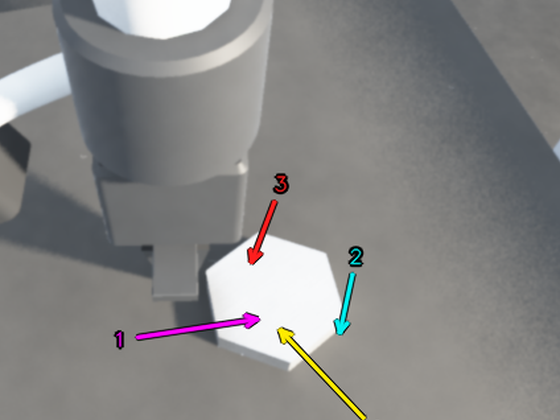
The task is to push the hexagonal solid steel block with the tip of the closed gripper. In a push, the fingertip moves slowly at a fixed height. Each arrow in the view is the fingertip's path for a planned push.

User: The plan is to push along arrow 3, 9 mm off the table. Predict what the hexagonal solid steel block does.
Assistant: It slides, and turns counterclockwise by about 20° (seen from above).
